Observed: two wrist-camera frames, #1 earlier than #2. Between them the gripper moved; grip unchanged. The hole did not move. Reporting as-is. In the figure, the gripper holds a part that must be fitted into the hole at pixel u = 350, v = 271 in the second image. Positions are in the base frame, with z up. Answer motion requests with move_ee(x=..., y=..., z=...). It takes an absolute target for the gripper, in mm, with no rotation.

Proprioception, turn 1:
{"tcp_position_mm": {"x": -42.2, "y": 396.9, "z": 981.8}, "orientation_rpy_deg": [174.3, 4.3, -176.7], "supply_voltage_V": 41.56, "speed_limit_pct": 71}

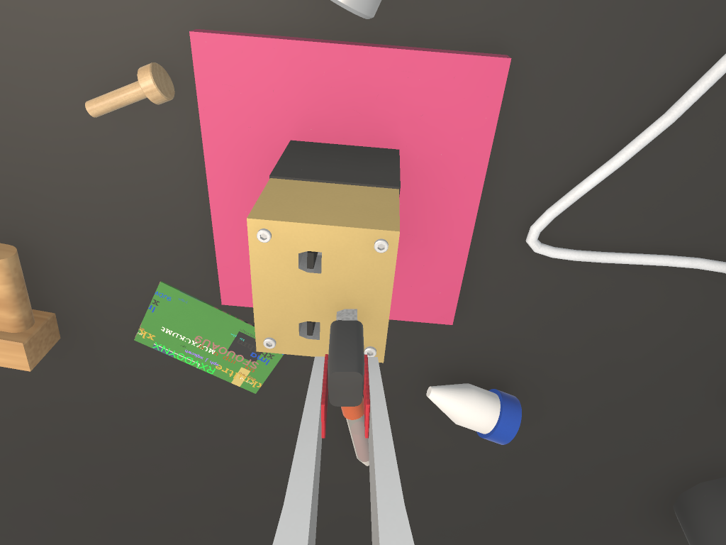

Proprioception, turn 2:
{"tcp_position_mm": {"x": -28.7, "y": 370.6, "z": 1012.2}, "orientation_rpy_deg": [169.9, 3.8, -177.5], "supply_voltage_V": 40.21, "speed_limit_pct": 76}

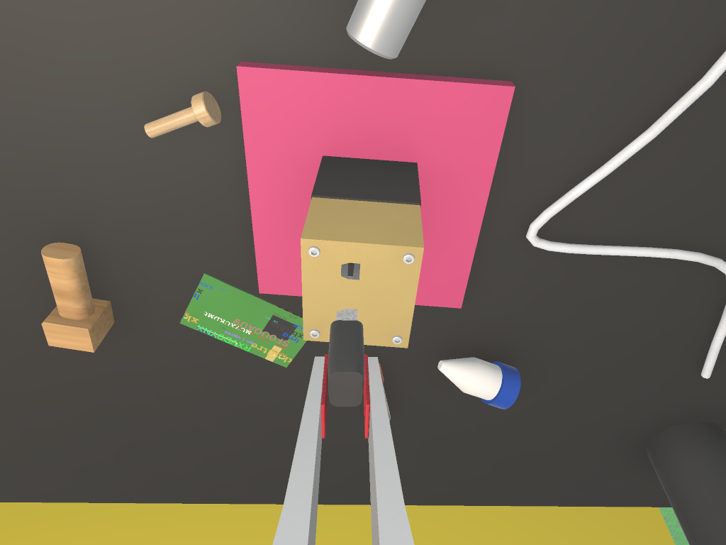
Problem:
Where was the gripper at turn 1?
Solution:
{"x": -42.2, "y": 396.9, "z": 981.8}

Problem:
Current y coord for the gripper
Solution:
370.6

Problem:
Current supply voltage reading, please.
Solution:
40.21 V

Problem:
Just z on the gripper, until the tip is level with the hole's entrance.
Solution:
move_ee(x=-28.7, y=370.6, z=980.9)

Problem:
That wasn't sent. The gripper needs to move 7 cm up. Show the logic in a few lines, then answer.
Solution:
Now at {"x": -28.7, "y": 370.6, "z": 1012.2}
Move by {"x": 0.0, "y": 0.0, "z": 70.0}
x: -28.7 + 0.0 = -28.7
y: 370.6 + 0.0 = 370.6
z: 1012.2 + 70.0 = 1082.2
Final answer: move_ee(x=-28.7, y=370.6, z=1082.2)
